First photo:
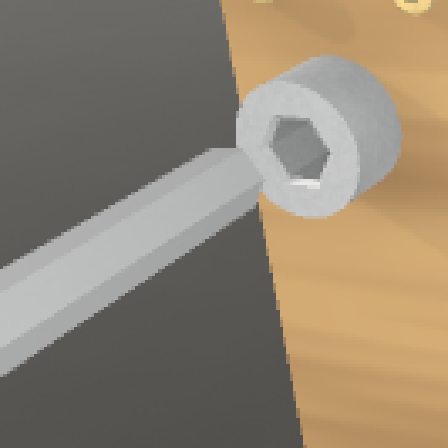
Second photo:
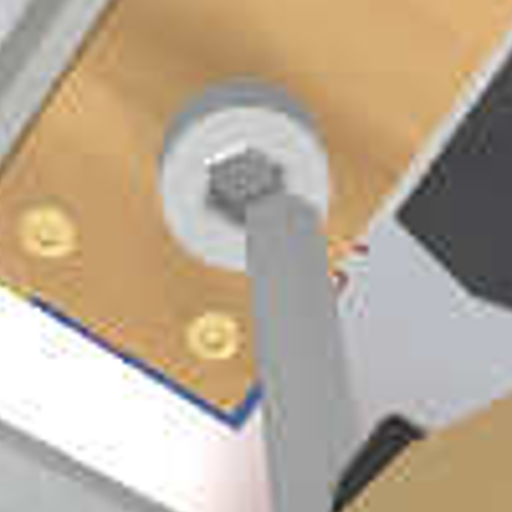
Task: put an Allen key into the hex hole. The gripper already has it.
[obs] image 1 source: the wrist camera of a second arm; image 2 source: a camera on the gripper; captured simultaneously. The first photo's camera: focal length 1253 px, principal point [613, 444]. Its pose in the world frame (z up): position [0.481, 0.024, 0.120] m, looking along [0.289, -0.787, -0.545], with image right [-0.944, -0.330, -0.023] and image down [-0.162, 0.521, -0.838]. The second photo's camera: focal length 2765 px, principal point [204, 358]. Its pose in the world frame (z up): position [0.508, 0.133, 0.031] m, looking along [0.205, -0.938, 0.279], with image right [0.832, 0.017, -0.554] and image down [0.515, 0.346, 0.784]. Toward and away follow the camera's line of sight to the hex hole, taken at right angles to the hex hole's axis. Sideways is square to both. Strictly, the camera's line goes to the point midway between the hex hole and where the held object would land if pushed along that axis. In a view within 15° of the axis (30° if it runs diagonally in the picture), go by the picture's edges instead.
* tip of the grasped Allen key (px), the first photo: [237, 175]
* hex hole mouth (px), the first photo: [296, 151]
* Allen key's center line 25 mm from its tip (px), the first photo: [50, 291]
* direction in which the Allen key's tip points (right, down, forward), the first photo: [0.33, -0.52, 0.79]
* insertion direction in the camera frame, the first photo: [0.33, -0.52, 0.79]
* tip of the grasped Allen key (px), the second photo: [281, 225]
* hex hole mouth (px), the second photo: [245, 189]
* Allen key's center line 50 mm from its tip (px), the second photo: [318, 481]
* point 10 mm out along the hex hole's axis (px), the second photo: [249, 228]
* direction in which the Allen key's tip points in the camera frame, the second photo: [-0.02, -0.35, 0.94]
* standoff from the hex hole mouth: 6 mm
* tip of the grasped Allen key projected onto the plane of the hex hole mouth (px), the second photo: [278, 203]
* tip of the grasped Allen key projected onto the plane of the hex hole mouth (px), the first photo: [272, 153]
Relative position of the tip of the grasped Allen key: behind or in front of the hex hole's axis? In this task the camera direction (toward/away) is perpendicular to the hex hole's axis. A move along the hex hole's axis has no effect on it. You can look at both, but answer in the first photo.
behind
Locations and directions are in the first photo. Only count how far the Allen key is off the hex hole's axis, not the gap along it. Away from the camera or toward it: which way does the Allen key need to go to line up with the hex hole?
toward
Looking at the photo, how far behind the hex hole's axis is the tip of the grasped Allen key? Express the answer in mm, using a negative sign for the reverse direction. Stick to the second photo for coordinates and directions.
1
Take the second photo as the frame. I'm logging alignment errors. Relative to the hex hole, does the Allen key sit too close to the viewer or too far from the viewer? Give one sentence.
It sits too far from the viewer.
